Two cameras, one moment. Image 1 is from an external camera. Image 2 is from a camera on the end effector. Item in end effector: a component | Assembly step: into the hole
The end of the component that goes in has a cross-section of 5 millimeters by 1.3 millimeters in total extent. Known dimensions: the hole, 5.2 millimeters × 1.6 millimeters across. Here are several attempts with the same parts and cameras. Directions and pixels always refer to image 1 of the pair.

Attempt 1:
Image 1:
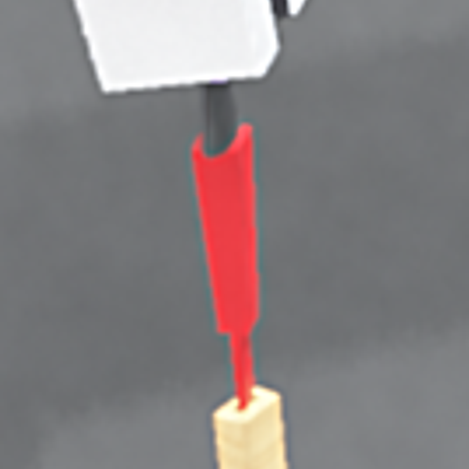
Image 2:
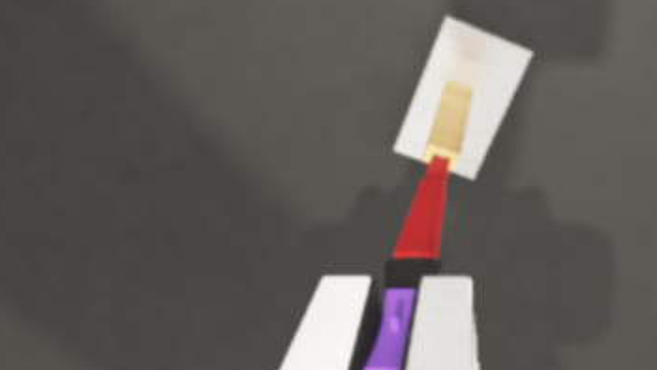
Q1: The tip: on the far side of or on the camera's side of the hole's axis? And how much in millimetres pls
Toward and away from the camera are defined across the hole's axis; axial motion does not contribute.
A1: 0.0 mm
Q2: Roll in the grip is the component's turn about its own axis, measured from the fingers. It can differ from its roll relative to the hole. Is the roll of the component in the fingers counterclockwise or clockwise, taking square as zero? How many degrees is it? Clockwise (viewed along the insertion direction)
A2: 0°
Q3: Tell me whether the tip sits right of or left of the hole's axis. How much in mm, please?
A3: 0.0 mm

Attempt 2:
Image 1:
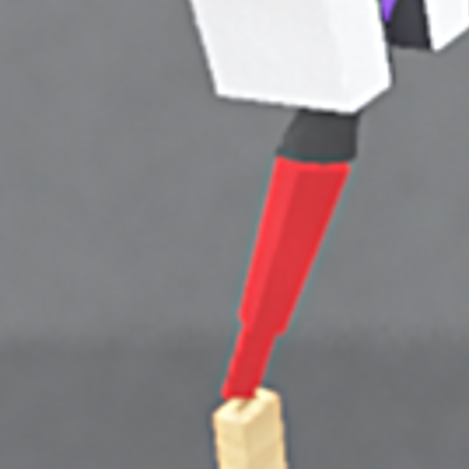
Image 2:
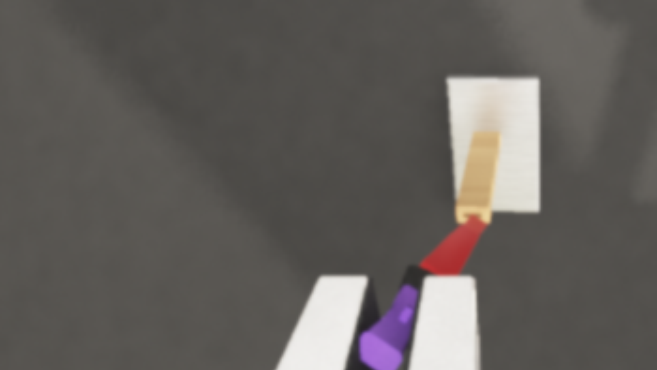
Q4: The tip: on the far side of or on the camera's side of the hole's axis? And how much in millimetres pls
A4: 1.6 mm to the camera's side
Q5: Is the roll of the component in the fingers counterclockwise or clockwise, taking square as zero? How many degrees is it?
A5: 33° clockwise
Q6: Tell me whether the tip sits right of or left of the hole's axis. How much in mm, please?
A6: 1.1 mm left
